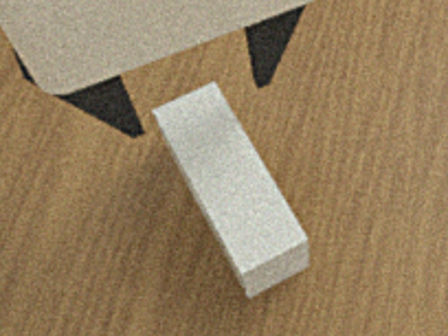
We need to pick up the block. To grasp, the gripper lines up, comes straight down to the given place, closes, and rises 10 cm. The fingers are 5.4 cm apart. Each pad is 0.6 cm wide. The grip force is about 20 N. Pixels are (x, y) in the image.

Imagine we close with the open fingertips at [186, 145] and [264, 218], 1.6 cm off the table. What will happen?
A finger hits the block on the way in.
